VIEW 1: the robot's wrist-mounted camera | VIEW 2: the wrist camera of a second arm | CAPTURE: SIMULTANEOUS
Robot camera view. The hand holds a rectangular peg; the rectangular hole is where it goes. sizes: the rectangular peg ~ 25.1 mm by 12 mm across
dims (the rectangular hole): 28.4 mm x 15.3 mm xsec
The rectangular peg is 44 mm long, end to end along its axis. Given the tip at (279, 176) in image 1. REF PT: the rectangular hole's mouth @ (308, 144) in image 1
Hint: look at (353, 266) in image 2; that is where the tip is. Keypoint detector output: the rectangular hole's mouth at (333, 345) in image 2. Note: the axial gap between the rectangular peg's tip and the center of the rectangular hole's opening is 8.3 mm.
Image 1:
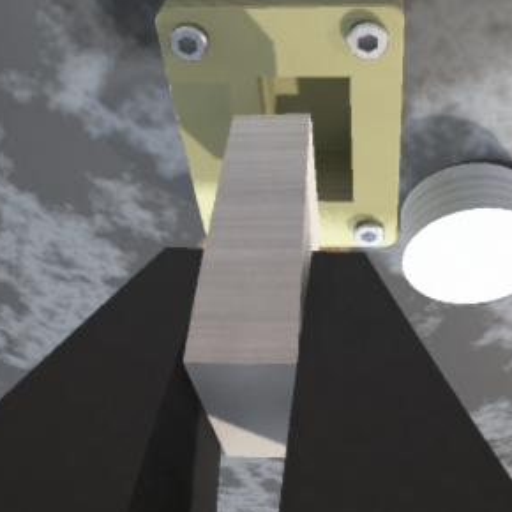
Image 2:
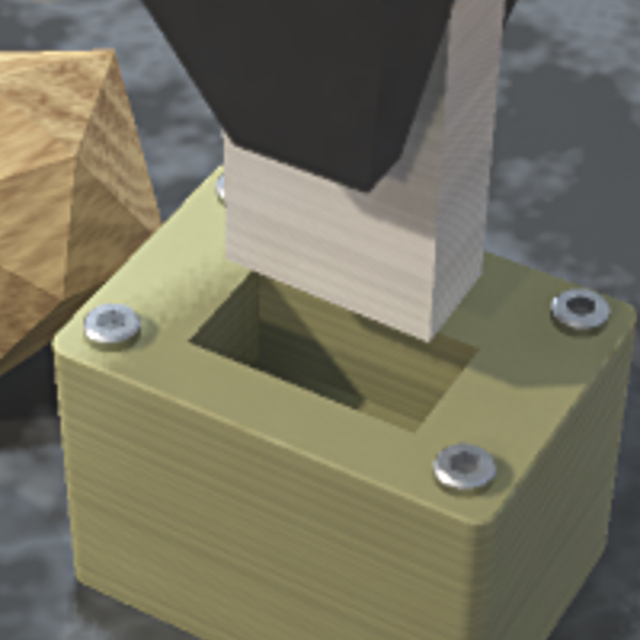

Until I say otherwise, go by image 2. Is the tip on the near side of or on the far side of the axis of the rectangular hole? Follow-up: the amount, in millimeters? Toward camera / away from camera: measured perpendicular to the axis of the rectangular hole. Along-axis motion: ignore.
Far side, 3.7 mm

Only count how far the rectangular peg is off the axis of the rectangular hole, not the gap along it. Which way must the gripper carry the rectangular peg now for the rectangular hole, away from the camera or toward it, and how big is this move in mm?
Toward the camera, 3.7 mm.
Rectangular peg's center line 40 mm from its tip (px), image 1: (258, 391)
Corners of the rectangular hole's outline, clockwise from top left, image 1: (256, 77), (350, 76), (353, 201), (273, 201)
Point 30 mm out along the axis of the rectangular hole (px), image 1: (292, 281)
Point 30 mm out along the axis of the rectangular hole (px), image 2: (336, 127)
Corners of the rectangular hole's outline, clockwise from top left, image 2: (258, 264), (480, 348), (414, 433), (187, 342)
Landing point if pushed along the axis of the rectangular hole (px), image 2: (351, 323)
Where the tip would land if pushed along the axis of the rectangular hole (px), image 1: (284, 144)
